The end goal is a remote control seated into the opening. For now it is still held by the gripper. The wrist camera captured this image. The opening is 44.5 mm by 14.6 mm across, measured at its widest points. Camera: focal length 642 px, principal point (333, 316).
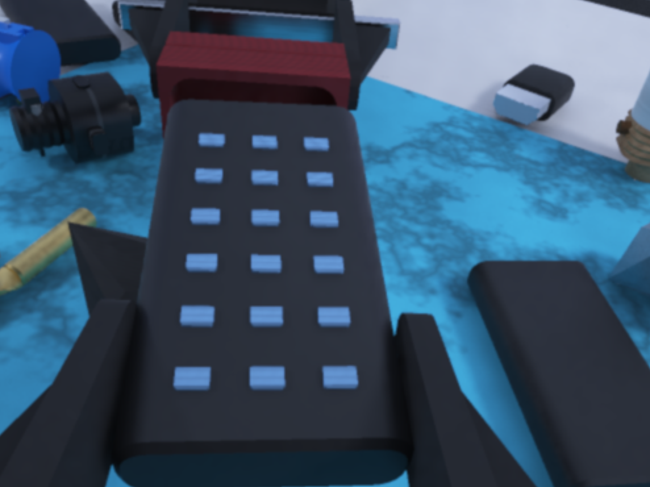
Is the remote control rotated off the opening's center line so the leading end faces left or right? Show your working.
Leading end at (263, 125)
50 mm back along its center line: (265, 279)
If it were straight, that would be at (255, 249)
The difference has a component of 12.3 px right
At about 5.62 px/mm, that's 12.3 / 5.62 = 2.2 mm
Its tail end leans asin(2.2 / 50) = 3° that way, so its leading end points left
Answer: left

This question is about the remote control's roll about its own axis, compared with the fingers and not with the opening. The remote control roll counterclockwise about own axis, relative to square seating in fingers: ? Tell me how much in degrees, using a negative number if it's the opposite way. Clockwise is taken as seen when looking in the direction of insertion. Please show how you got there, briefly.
Across its leading end, its midline runs from (174, 122) to (349, 129)
Square in the fingers, that would run from (174, 122) to (349, 128)
So it's rolled about 0°
Answer: 0

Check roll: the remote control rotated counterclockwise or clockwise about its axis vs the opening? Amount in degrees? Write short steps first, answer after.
Across its leading end, its midline runs from (174, 122) to (349, 129)
Matched to the opening, that would run from (174, 122) to (349, 129)
So it's rolled about 0°
Answer: 0°

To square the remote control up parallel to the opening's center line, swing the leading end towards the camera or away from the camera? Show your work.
Leading end at (263, 125)
50 mm back along its center line: (265, 279)
If it were straight, that would be at (255, 249)
The difference has a component of 30.8 px away from the camera
At about 4.5 px/mm, that's 30.8 / 4.5 = 6.8 mm
Its tail end leans asin(6.8 / 50) = 8° that way, so its leading end points towards the camera
Answer: away

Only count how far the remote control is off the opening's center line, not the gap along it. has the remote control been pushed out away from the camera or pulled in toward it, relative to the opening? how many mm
pulled in toward the camera, 7.1 mm

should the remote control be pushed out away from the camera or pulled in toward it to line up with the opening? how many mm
pushed out away from the camera, 7.1 mm
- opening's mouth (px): (254, 109)
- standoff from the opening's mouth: 25.0 mm
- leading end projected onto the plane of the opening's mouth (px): (266, 84)
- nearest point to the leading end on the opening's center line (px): (250, 152)
